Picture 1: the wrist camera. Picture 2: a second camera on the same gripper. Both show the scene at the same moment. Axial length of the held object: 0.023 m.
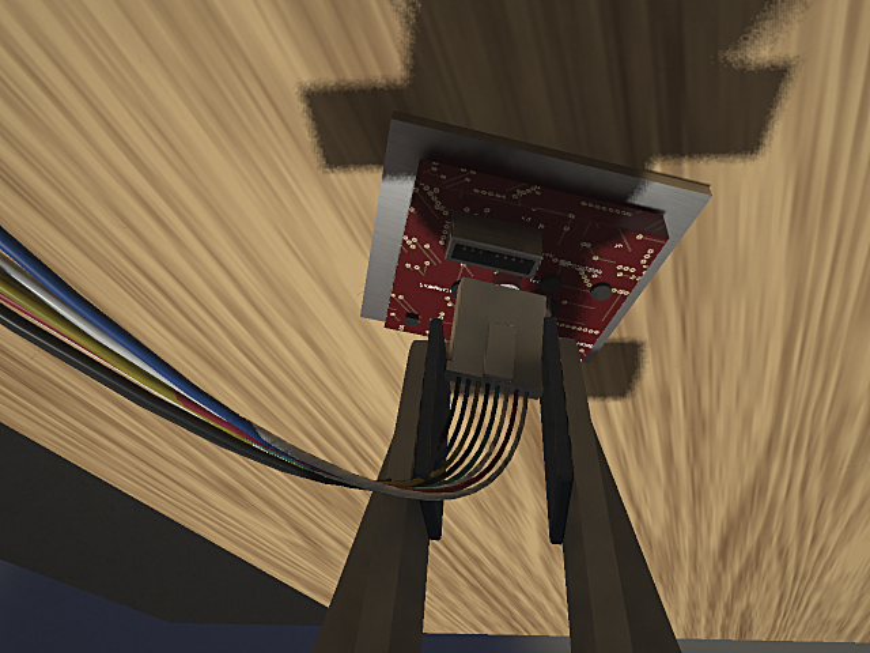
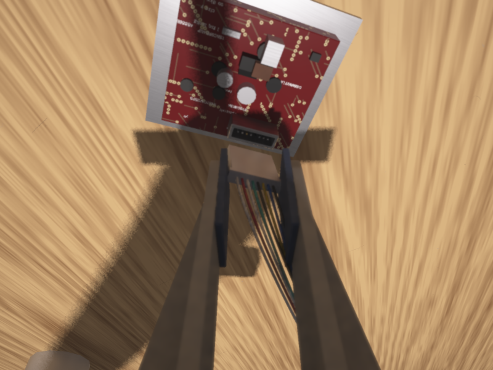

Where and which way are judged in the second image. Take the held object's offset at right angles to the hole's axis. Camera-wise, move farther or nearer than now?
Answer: Nearer
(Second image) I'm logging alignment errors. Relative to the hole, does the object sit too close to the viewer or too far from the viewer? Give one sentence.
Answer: It sits too far from the viewer.
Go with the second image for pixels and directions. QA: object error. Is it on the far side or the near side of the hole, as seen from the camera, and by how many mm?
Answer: Far side, 0.9 mm
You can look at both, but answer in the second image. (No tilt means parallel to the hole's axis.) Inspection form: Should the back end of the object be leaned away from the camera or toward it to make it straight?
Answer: The back end should be leaned 10° away from the camera.
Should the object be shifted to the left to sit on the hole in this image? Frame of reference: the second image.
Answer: No
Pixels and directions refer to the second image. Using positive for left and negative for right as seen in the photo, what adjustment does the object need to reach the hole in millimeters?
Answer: -2.3 mm
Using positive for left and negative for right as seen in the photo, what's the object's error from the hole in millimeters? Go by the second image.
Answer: +2.3 mm
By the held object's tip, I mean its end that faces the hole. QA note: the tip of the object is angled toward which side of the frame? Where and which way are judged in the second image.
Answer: Left
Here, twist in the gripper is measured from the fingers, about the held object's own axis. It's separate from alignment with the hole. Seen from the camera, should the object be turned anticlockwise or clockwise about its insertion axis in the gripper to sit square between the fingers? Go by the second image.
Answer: Anticlockwise
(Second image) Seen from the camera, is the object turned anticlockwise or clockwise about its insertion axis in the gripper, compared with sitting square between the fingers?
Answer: Clockwise
